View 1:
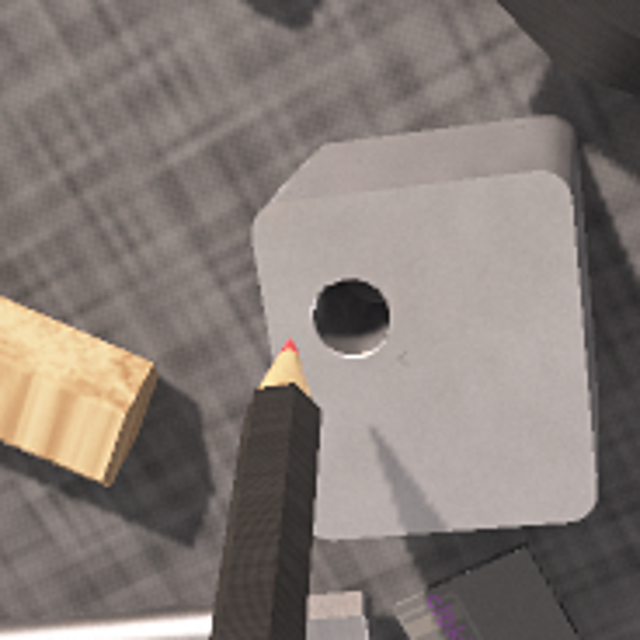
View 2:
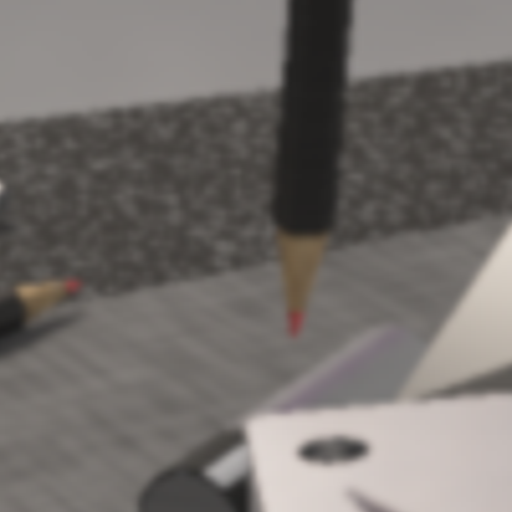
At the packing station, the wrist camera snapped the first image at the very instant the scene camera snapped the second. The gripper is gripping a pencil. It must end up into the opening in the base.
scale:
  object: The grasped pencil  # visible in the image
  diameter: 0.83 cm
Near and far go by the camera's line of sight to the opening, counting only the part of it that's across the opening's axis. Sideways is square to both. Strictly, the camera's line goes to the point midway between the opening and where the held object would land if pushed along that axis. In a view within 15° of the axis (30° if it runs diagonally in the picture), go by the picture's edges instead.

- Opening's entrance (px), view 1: (351, 318)
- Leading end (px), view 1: (290, 342)
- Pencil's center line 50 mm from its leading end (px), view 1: (259, 614)
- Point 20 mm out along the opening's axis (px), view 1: (324, 370)
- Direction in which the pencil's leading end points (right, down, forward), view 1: [0.02, -0.59, 0.81]
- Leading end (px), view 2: (293, 335)
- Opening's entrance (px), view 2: (333, 450)
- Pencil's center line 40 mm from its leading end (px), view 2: (316, 56)
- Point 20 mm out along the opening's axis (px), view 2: (327, 304)
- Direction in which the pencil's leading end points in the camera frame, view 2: [-0.11, 0.92, 0.37]
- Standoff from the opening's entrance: 15.4 mm
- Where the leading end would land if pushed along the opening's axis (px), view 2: (299, 447)
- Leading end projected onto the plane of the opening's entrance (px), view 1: (313, 304)
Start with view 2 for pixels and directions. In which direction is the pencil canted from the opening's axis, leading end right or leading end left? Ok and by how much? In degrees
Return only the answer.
Left, 7°
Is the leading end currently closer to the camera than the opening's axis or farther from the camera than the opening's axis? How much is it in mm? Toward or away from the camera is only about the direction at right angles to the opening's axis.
Farther, 1.8 mm
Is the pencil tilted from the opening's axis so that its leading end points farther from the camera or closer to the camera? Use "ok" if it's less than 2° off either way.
Farther
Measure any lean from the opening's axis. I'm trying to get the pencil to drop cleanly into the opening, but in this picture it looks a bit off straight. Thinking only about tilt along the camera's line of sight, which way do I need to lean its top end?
Away from the camera
